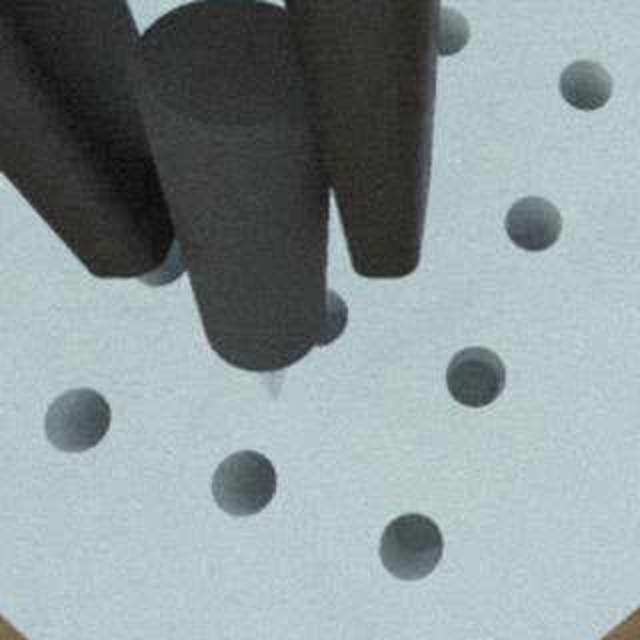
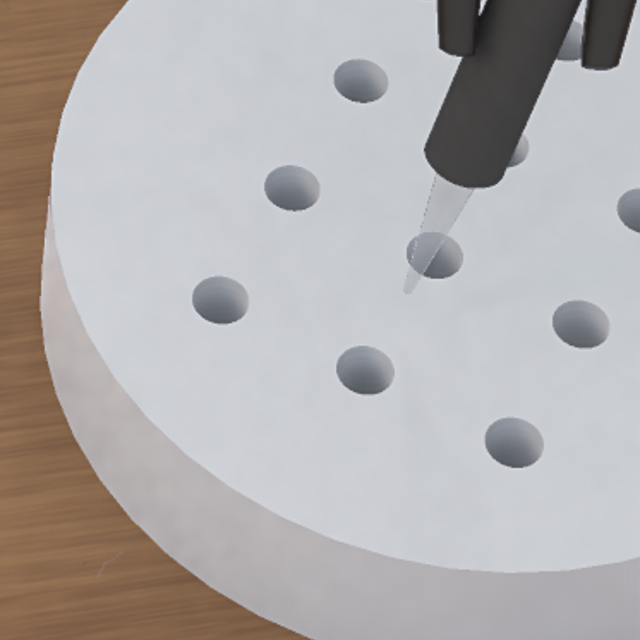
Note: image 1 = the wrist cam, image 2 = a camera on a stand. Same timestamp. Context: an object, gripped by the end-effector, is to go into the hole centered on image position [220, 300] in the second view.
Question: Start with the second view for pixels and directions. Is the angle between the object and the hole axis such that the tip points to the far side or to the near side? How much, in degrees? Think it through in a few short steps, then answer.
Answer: If it were straight, the object would be seen about 35° from end-on
It's seen about 52° from end-on
Its tail end leans 52 - 35 = 17° to the far side, so its tip points to the near side
So: Near side, 17°
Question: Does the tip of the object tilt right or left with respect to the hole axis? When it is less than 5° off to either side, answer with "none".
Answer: Left
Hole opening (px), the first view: (77, 420)
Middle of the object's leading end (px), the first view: (274, 395)
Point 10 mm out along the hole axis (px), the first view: (47, 420)
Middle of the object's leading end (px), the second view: (407, 291)
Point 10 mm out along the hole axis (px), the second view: (225, 270)
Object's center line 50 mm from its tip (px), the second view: (497, 84)
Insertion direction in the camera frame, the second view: [0.01, 0.58, 0.81]
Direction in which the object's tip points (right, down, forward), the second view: [-0.20, 0.75, 0.63]
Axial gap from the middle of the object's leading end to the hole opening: 6.8 mm
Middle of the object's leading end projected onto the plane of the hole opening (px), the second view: (402, 311)
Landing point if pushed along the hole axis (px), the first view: (283, 396)
